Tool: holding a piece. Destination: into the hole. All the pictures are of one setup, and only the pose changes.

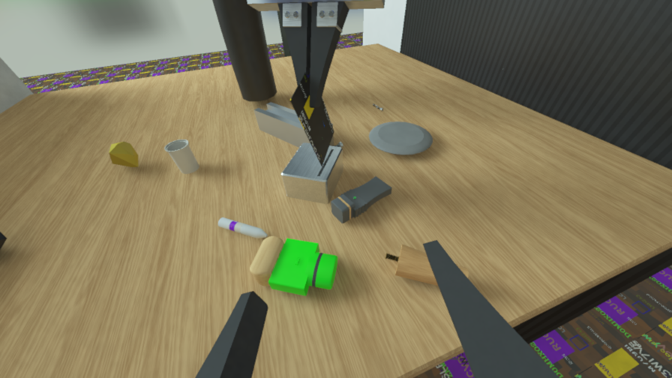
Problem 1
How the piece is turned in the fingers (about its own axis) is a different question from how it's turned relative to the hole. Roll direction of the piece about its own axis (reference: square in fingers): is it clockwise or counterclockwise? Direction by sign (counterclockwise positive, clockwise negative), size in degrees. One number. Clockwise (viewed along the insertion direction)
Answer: 1

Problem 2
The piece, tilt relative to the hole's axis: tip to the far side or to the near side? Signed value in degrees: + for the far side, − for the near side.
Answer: 11
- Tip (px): (328, 148)
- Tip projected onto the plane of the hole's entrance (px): (329, 160)

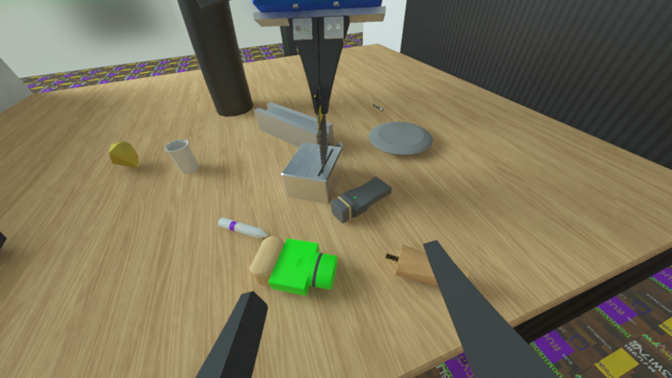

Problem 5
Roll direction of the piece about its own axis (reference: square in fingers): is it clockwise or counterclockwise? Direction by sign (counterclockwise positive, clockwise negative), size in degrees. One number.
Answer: 0

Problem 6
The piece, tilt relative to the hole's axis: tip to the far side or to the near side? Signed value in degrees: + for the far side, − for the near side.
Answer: 0
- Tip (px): (325, 159)
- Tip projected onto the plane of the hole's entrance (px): (325, 162)

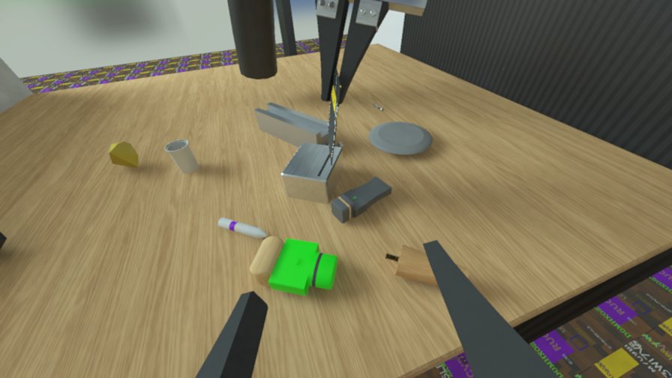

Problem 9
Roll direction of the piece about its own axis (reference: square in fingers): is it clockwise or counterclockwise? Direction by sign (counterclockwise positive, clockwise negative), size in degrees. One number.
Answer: 22

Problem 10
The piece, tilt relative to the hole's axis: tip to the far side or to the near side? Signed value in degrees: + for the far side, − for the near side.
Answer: 7
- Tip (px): (329, 149)
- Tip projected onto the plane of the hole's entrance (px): (330, 162)

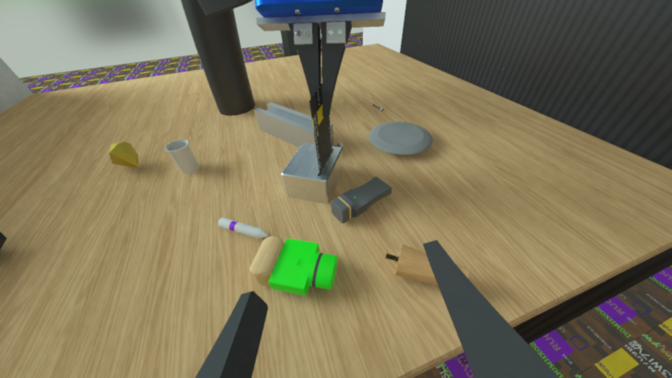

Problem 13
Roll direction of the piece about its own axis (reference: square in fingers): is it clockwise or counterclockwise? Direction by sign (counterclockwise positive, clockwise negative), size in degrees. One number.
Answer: -9

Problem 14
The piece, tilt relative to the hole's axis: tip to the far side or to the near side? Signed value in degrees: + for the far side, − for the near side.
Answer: -1
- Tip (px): (326, 161)
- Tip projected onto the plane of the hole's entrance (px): (326, 161)

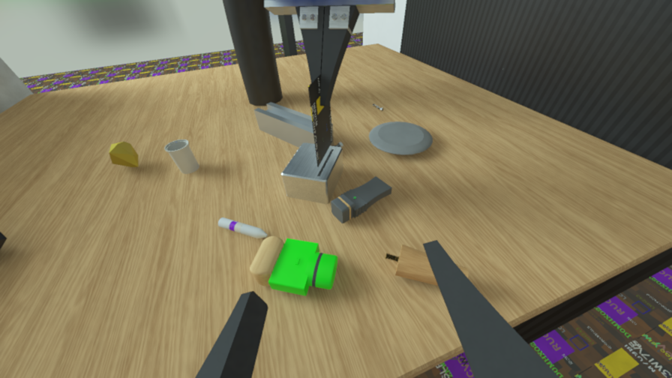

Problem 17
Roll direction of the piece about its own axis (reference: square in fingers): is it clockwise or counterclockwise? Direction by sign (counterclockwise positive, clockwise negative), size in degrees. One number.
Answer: 0

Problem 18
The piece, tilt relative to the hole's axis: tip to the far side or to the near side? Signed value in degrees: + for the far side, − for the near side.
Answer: 0
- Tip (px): (325, 153)
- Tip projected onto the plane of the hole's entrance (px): (326, 161)
